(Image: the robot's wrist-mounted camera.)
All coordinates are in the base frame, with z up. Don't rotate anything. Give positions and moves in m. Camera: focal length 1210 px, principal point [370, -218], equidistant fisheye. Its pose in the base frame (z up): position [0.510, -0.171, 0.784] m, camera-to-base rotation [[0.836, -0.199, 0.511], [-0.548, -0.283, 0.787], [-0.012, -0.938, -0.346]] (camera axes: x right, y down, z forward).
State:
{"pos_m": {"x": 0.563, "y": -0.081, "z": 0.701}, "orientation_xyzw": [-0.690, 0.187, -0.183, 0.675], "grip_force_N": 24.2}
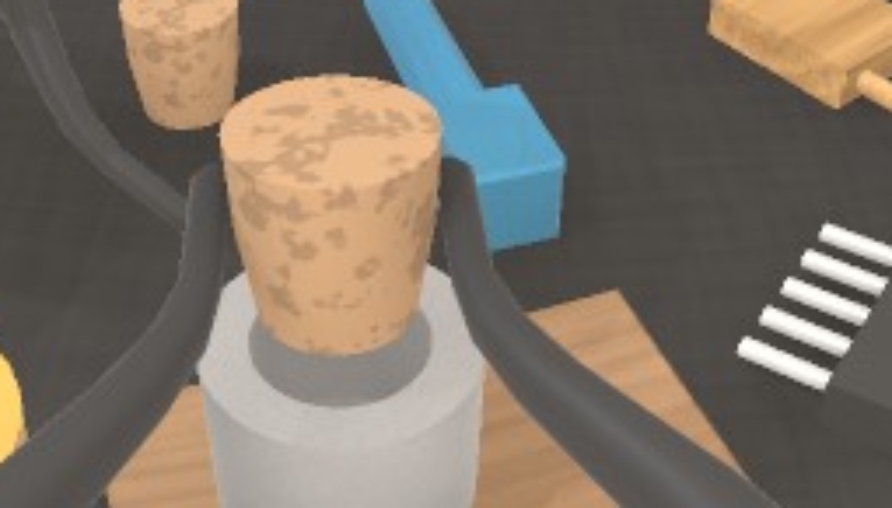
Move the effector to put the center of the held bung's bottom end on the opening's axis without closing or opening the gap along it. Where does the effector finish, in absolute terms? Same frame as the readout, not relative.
{"x": 0.565, "y": -0.079, "z": 0.701}
